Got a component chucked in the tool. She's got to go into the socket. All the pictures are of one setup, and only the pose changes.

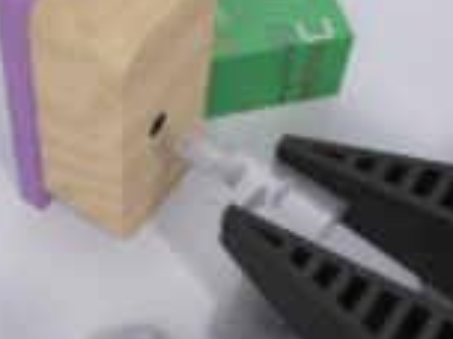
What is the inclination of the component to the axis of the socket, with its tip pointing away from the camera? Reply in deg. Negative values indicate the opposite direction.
1
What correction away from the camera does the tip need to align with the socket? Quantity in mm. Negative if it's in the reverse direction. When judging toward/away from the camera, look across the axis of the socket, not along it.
1.4

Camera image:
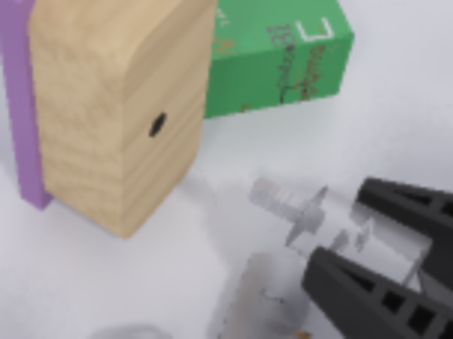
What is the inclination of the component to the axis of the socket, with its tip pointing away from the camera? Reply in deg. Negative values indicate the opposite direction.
5
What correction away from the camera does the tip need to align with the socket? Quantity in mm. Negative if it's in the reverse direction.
-2.3

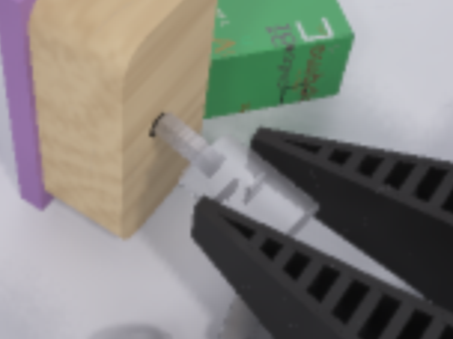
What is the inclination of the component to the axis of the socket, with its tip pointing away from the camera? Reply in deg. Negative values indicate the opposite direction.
2
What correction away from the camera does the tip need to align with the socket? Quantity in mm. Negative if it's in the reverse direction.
1.6

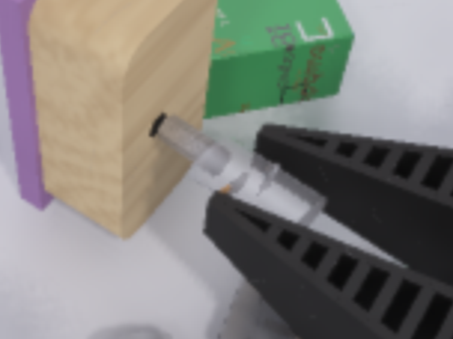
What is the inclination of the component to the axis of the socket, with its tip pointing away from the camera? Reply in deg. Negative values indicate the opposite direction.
2
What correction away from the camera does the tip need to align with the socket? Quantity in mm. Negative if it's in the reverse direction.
1.2

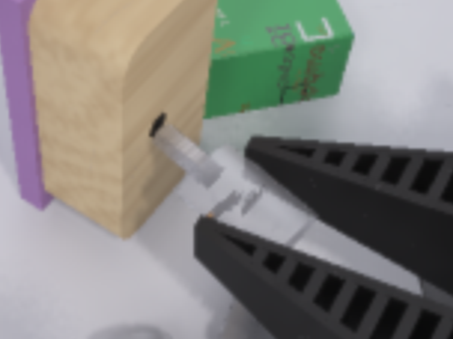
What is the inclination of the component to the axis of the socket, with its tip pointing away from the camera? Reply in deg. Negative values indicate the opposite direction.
1
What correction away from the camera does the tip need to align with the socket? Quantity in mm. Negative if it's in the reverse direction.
0.7

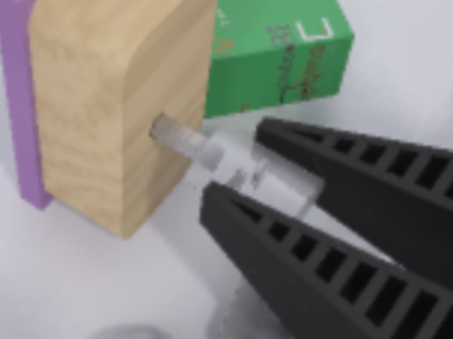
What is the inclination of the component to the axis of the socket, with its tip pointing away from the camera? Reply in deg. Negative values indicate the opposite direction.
0
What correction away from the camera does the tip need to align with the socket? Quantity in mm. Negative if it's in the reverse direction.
0.0

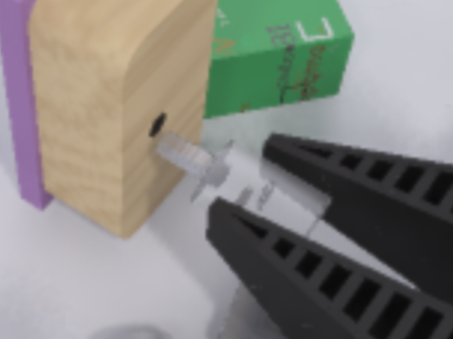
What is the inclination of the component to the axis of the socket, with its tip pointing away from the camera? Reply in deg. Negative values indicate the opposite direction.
-3
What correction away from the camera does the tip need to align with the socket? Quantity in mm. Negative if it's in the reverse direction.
0.8

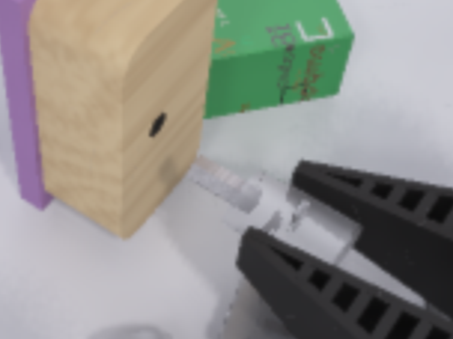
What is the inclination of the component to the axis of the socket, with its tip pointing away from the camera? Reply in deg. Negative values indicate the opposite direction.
2
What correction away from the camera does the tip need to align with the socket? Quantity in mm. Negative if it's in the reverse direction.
-3.0
